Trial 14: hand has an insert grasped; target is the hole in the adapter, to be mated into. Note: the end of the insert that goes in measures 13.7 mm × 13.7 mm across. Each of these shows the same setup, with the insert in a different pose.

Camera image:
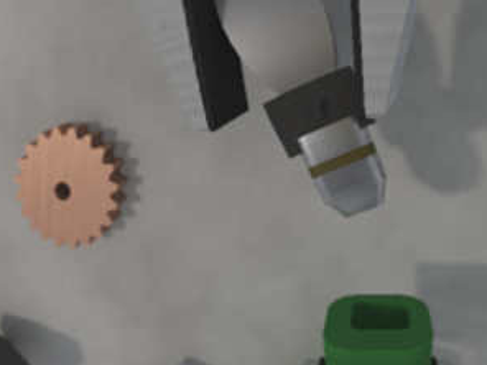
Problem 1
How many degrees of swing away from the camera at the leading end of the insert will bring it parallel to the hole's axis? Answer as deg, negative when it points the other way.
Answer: 2
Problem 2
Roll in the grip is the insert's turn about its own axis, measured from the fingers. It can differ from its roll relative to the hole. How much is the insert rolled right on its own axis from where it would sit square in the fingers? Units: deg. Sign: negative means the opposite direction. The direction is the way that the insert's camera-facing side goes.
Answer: 10
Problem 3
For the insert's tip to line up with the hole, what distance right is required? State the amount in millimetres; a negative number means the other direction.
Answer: 3
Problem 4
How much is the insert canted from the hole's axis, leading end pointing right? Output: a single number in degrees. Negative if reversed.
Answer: 21
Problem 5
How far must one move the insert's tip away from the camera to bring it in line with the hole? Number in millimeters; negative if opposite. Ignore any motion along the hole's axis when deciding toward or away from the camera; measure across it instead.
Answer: -2
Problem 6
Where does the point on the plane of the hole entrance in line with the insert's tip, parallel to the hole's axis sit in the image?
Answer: [366, 311]

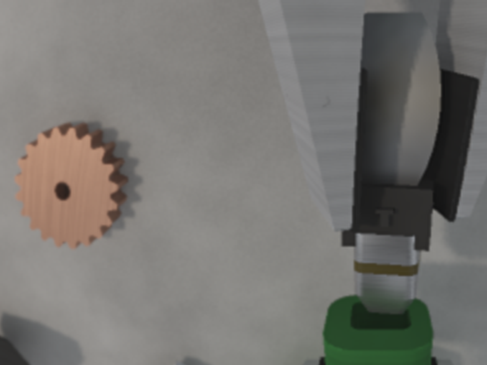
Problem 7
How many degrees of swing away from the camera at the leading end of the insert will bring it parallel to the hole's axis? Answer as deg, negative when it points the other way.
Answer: 0
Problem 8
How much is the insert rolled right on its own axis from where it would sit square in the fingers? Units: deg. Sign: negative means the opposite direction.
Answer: -31
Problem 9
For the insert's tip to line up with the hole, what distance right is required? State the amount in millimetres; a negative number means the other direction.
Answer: -2
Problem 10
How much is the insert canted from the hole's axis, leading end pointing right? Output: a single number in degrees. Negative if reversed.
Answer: 0
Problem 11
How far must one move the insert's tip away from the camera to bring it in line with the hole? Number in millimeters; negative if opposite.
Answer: 0
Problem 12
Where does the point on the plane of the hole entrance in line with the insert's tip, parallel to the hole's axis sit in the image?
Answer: [387, 315]

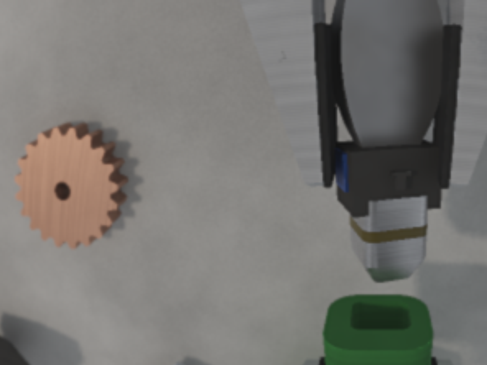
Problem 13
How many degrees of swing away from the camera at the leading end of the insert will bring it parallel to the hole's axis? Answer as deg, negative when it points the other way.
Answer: -5
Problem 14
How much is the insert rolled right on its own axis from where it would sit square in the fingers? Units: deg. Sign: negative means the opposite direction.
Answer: 19
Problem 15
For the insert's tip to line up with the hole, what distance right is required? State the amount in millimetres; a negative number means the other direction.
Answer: -2
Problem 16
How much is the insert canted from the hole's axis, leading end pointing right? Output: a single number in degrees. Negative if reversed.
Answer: 1
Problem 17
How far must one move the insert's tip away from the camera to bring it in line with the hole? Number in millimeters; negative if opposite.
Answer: 1
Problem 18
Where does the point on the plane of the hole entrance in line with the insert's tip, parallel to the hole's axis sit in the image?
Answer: [387, 316]
